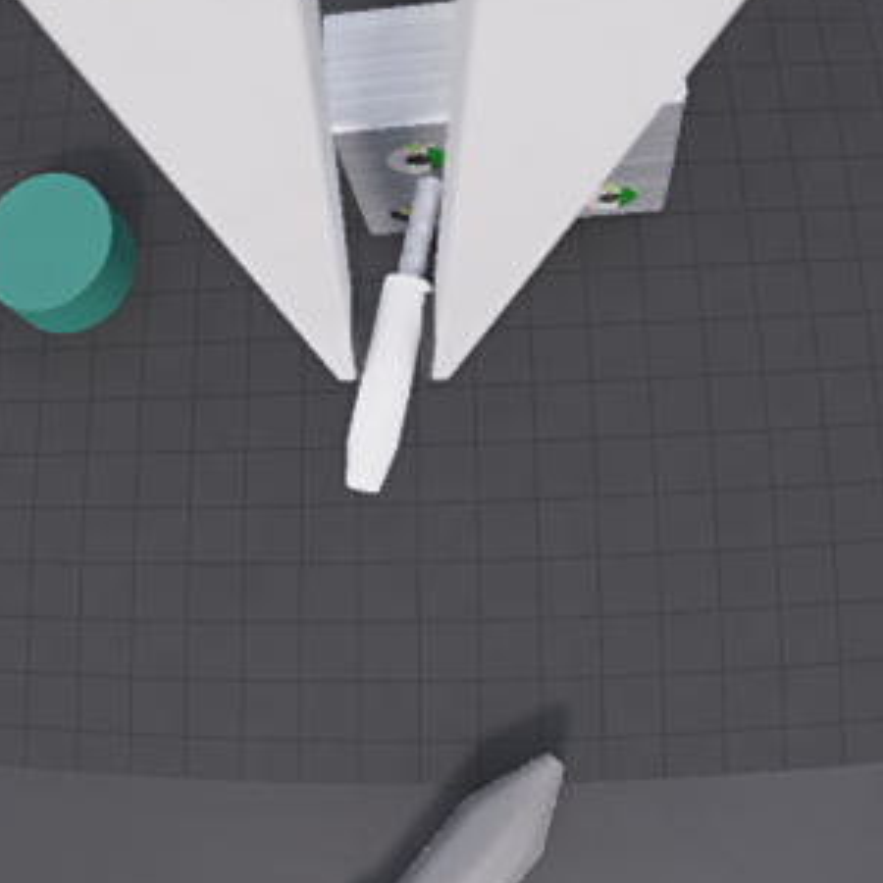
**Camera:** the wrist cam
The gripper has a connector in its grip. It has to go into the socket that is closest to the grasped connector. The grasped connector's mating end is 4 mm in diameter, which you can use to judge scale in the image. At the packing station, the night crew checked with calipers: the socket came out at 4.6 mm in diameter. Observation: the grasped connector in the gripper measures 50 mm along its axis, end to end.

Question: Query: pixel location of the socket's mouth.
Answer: (418, 159)

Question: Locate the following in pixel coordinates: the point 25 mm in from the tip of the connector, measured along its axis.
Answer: (398, 326)

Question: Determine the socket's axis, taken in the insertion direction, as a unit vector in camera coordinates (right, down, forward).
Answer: [-0.04, -0.95, 0.30]

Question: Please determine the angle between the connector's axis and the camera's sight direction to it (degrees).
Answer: 66

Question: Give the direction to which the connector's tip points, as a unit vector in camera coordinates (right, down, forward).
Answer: [0.21, -0.93, 0.28]

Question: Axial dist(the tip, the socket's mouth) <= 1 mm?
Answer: no

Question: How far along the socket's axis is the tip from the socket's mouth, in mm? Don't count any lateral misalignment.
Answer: 5.8 mm

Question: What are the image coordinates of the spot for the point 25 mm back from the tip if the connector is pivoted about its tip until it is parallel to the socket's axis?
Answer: (440, 329)

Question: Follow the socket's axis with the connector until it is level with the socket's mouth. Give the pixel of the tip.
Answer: (428, 147)

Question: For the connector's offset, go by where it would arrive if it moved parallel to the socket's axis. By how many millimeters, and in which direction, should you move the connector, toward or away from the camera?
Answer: 4.4 mm away from the camera

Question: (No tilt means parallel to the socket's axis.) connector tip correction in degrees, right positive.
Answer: -15

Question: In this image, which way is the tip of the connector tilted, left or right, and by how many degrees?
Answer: Right, 15 degrees

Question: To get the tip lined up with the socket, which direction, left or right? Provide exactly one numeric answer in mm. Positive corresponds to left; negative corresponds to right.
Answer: 1.8

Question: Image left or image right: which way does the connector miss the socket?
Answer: Image right
